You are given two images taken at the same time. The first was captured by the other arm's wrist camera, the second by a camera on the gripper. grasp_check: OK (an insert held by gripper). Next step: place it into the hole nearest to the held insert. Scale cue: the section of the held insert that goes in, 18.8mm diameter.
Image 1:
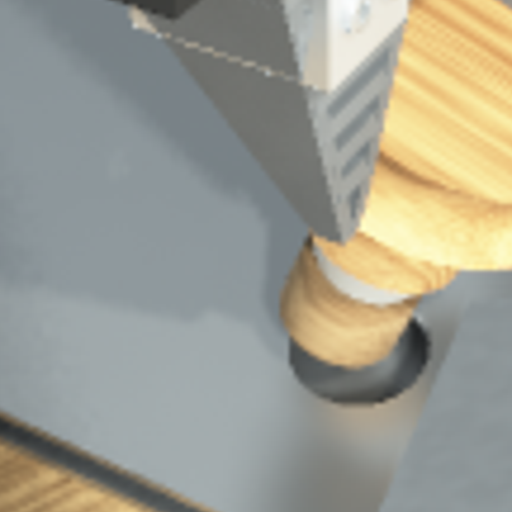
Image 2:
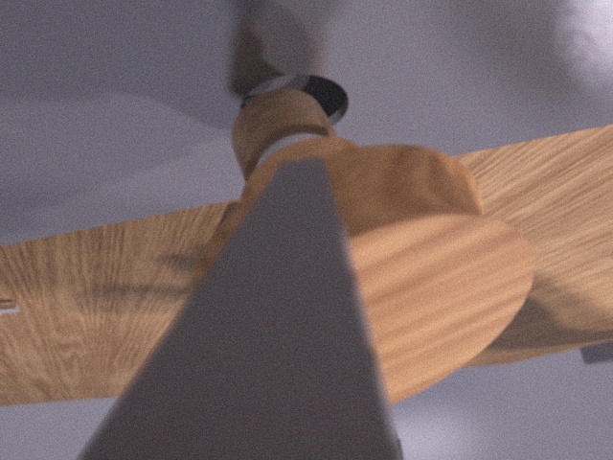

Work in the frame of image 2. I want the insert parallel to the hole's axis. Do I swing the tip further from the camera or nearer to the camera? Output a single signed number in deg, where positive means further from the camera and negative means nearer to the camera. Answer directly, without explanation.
-21
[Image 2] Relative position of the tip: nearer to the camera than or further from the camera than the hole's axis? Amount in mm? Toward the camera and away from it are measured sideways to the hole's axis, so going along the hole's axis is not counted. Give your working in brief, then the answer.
Image 2: tip at (277, 130), hole at (294, 109)
Image 1: tip at (336, 320), hole at (358, 345)
Let g be the gap along the axis, d the offset away from image 2's camera, and s the offset to the right in image 2
s ≈ -3.8 mm
In image 2 it looks 3.4 mm out along the axis: 0.82 g + 0.57 d + 0.01 s = 3.4
In image 1 it looks 4.0 mm out along the axis: 0.56 g - 0.61 d - 0.55 s = 4.0
Solving: g = 3.9 mm, d = 0.4 mm
Final answer: Further, 0.4 mm
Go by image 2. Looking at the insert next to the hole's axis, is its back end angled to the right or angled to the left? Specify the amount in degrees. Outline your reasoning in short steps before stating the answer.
Tip at (277, 130)
30 mm back along its center line: (329, 238)
If it were straight, that would be at (294, 278)
The difference has a component of 39.3 px to the right
At about 6.09 px/mm, that's 39.3 / 6.09 = 6.5 mm
Its back end leans asin(6.5 / 30) = 13° that way, so its tip points to the left
Final answer: Right, 13°
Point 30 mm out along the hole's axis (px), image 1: (350, 222)
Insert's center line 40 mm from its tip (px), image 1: (437, 130)
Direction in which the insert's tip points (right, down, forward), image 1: [-0.38, 0.67, 0.64]
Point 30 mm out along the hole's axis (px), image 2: (313, 254)
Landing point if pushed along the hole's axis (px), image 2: (275, 113)
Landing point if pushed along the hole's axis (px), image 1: (337, 335)
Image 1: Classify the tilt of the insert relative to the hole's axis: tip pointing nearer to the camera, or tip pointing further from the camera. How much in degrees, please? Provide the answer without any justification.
Nearer, 7°
